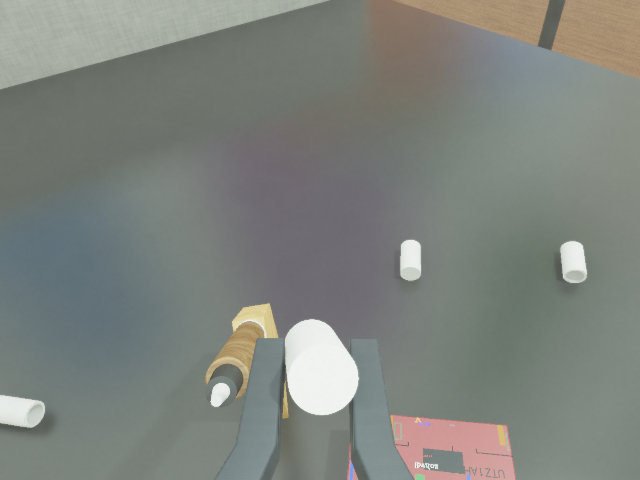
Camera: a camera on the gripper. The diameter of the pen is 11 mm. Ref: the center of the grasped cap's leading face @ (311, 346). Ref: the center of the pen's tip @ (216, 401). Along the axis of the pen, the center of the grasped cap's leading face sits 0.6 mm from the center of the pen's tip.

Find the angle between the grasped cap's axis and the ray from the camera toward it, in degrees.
14.9
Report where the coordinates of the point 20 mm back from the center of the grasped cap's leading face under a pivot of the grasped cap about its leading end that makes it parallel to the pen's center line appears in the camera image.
(313, 365)
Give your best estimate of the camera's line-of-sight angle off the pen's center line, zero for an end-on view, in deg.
22.0
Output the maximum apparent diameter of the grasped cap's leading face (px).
55
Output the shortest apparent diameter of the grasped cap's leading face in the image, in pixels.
53
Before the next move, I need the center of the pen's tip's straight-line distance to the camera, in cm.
14.2 cm
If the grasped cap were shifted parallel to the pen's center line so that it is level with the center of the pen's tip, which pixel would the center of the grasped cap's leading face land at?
(310, 345)
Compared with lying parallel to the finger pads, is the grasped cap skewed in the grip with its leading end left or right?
Left
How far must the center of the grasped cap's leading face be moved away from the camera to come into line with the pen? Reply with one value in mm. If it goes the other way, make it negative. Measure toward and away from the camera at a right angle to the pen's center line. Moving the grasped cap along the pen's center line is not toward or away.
22.4
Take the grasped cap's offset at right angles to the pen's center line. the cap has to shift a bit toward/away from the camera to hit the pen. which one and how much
away, 22.4 mm
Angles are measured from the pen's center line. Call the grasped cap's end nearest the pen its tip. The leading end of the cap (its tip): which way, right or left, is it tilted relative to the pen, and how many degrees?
Left, 3.6°
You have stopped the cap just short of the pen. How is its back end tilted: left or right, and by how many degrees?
Right, 3.6°
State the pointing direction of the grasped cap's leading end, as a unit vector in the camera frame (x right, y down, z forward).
[-0.13, -0.01, 0.99]
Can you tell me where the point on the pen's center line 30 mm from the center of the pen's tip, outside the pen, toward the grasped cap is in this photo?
(191, 449)
